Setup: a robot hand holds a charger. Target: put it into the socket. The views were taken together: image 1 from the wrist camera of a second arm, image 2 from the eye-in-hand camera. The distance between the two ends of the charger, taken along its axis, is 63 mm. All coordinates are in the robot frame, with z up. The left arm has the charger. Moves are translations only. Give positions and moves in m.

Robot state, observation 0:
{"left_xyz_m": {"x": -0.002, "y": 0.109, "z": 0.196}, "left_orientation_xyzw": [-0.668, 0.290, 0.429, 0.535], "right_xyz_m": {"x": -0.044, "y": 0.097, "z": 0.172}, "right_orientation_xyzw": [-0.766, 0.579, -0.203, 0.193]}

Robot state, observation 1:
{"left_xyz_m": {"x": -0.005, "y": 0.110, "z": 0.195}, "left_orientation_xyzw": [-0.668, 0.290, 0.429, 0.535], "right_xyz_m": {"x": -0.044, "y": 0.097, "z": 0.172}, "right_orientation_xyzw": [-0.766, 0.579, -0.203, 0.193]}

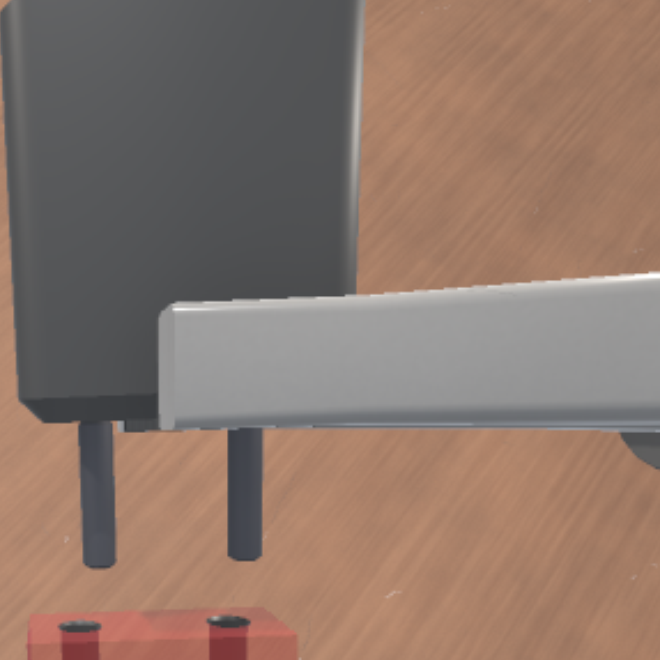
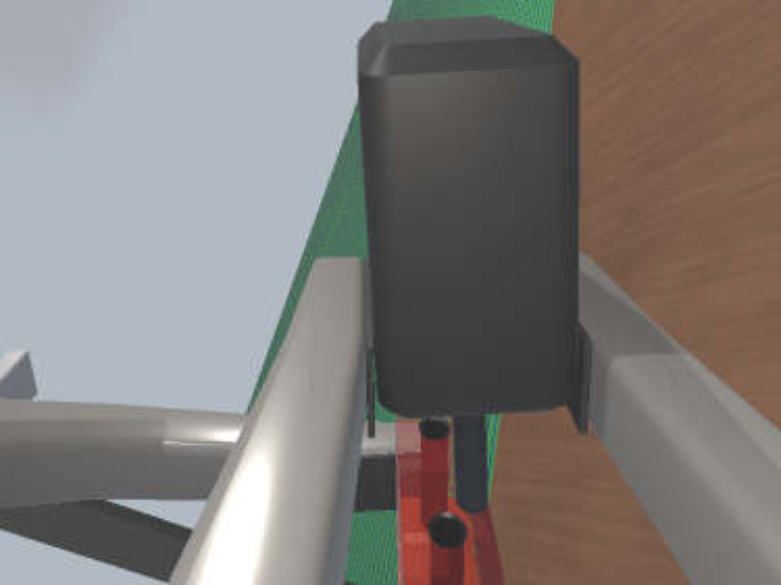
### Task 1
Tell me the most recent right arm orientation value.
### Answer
[-0.766, 0.579, -0.203, 0.193]
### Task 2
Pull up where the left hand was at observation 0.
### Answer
{"x": -0.002, "y": 0.109, "z": 0.196}
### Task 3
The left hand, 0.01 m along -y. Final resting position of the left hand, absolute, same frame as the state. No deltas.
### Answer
{"x": -0.005, "y": 0.100, "z": 0.195}
